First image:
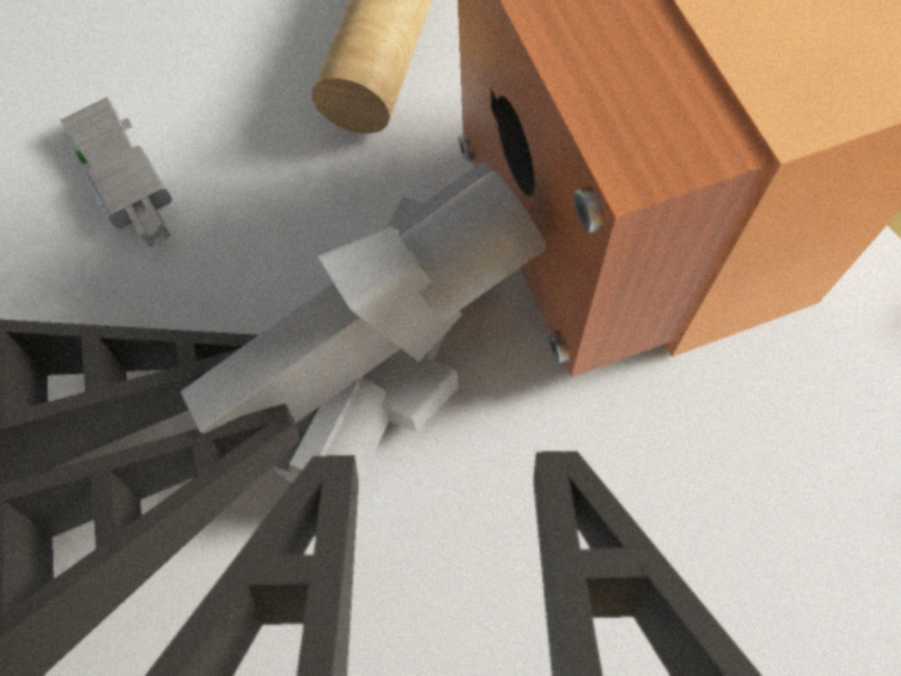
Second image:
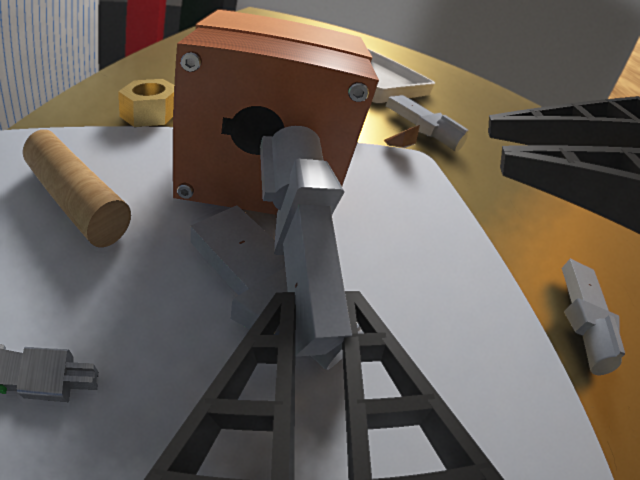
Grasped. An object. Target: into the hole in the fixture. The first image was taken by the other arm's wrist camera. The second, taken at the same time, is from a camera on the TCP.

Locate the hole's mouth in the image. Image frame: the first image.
x=514, y=146
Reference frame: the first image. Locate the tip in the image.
x=520, y=209
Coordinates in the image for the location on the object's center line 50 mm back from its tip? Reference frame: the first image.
x=297, y=368
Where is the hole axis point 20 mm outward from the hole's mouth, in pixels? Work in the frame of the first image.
x=414, y=180
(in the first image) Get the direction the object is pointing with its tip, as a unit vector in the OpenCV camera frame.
[0.82, -0.57, -0.08]
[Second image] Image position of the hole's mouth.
x=257, y=131
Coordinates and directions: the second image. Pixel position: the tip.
x=294, y=143
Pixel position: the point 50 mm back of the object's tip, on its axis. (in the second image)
x=312, y=283
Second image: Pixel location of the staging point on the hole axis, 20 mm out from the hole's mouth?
x=248, y=161
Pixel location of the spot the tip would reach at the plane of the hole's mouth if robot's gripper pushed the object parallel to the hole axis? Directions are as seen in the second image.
x=294, y=137
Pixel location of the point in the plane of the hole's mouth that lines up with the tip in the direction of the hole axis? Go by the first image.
x=542, y=201
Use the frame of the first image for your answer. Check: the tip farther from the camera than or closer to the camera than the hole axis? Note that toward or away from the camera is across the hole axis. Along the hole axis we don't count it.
Closer
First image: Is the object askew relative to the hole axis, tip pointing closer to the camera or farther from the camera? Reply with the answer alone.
Closer
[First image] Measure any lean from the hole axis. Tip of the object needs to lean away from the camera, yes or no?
Yes
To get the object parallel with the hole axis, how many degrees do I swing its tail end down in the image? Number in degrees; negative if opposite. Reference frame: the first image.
-17
